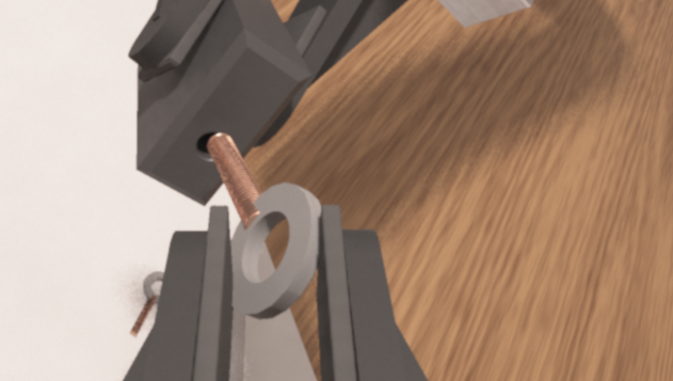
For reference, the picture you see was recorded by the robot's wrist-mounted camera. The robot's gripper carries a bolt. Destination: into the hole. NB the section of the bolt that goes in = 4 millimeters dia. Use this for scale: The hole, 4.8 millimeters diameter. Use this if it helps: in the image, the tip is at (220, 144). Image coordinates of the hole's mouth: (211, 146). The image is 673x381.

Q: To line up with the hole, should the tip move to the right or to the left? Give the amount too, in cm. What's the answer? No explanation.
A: 0.1 cm left
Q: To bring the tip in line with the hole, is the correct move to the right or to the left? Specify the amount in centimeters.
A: 0.1 cm left
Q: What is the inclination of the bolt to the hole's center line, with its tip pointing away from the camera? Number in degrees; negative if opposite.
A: -1
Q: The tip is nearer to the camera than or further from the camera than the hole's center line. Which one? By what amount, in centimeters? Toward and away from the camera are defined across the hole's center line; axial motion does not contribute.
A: 0.3 cm nearer
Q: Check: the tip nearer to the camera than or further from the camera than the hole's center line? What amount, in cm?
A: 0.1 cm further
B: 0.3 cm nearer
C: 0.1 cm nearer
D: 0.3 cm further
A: B
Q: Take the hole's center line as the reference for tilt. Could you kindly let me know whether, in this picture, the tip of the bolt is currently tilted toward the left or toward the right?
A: The tip is tilted toward the left.
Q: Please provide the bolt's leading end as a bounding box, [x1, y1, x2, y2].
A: [207, 133, 232, 155]
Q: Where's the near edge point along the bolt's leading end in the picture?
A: (217, 133)
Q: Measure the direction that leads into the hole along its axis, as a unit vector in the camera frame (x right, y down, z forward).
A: [-0.19, -0.47, 0.86]
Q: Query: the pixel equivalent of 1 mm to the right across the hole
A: 6.3
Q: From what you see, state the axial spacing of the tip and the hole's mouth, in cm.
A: 0.5
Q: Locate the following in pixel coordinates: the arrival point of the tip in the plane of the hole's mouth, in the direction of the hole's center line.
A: (216, 128)
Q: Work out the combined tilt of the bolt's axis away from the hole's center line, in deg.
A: 8
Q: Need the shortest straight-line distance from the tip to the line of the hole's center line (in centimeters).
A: 0.3
